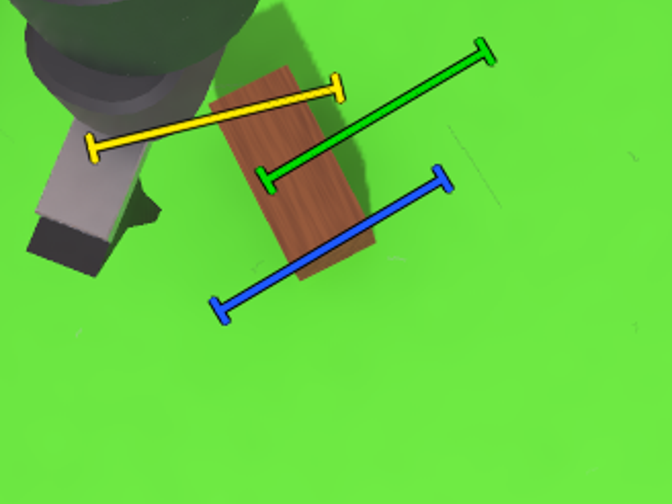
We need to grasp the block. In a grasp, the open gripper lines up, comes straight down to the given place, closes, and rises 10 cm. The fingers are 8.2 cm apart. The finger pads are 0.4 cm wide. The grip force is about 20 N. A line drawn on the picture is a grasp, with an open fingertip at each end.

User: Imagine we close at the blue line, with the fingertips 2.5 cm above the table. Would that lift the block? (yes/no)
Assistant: yes
